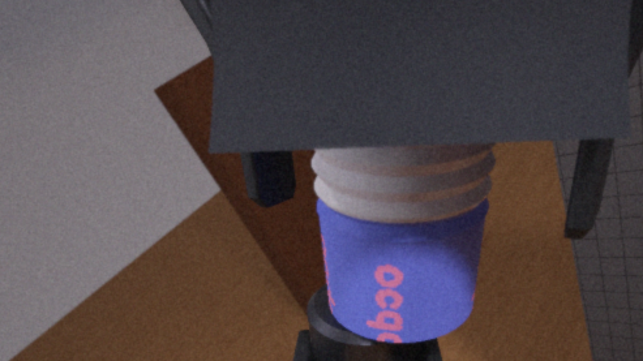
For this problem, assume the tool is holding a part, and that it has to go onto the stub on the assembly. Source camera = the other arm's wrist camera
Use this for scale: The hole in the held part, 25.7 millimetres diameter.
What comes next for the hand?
Move the part 6.8 mm to the left. Then guide it straight on.
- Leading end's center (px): (400, 297)
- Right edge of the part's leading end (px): (472, 296)
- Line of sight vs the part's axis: 55 degrees

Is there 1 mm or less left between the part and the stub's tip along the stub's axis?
Yes
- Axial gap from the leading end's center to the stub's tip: 0.5 mm
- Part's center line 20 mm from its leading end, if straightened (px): (404, 200)
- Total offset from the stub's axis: 6.8 mm
